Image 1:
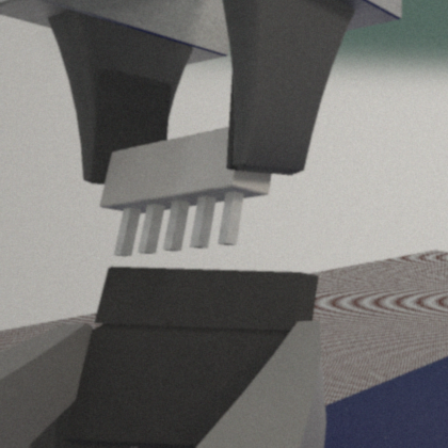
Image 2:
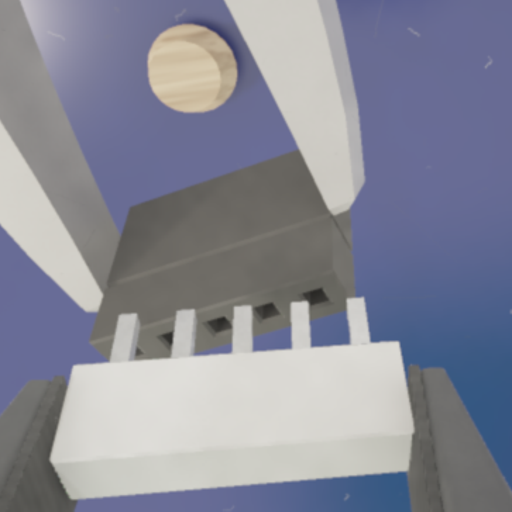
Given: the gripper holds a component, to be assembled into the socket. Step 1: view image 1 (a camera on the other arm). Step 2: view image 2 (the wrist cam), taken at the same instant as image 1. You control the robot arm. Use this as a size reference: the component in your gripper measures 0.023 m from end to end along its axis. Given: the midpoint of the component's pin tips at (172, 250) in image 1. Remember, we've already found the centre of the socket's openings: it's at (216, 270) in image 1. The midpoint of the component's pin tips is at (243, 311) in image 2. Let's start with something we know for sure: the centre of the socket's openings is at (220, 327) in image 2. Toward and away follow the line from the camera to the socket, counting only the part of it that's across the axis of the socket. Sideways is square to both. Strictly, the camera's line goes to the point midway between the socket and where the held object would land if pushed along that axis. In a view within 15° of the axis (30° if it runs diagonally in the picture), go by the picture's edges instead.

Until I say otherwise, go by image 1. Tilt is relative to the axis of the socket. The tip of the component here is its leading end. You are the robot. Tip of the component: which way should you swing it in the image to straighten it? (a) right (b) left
b
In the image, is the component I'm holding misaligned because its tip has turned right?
Yes
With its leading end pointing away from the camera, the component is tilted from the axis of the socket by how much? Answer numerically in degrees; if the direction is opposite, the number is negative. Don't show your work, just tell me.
-2
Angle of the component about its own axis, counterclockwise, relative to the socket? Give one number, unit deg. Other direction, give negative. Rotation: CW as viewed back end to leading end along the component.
-21
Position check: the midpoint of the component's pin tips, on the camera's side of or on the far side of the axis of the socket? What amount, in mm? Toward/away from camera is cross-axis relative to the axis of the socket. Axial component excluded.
0.9 mm to the camera's side
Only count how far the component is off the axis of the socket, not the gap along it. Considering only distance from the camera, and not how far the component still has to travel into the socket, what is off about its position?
It is too close to the camera
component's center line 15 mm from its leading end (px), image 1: (185, 180)
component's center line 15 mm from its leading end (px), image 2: (240, 404)
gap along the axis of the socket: 3.5 mm
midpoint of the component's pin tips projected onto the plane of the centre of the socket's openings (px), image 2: (245, 292)
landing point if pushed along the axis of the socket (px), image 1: (168, 267)
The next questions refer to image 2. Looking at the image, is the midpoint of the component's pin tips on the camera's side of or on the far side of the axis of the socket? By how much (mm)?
8.4 mm to the camera's side
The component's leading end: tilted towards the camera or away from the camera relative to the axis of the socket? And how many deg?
1 degree away
